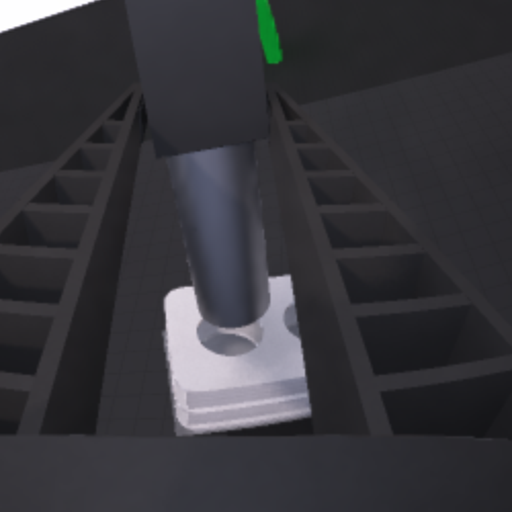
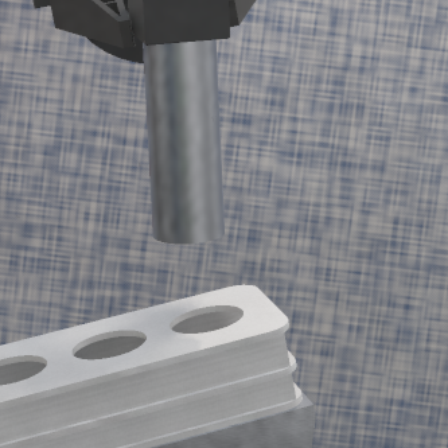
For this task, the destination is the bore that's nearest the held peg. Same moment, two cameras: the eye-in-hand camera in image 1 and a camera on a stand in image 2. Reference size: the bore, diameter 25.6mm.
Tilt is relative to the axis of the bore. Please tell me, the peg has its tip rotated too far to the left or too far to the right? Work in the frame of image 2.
Too far to the left.
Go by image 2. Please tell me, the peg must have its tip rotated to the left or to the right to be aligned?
To the right.
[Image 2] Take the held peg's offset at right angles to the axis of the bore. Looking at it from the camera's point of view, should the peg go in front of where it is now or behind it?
front
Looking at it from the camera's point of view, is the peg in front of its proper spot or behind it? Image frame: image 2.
behind
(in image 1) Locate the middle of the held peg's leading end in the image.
(233, 301)
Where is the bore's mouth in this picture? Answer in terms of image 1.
(230, 330)
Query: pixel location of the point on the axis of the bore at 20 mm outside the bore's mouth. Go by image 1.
(231, 295)
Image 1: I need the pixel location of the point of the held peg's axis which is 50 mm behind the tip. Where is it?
(215, 181)
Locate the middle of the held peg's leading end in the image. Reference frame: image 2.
(188, 234)
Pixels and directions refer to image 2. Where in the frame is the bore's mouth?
(206, 319)
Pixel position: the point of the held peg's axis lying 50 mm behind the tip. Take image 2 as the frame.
(181, 90)
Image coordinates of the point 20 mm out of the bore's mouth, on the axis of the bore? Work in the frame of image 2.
(196, 263)
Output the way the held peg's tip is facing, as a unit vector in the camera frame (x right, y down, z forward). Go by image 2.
[0.04, 0.98, 0.19]
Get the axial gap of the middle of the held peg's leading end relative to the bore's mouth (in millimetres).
27.6 mm
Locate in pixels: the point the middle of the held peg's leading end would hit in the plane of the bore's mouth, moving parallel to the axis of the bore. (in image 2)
(203, 309)
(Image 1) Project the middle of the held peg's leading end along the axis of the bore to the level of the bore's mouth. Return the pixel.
(231, 351)
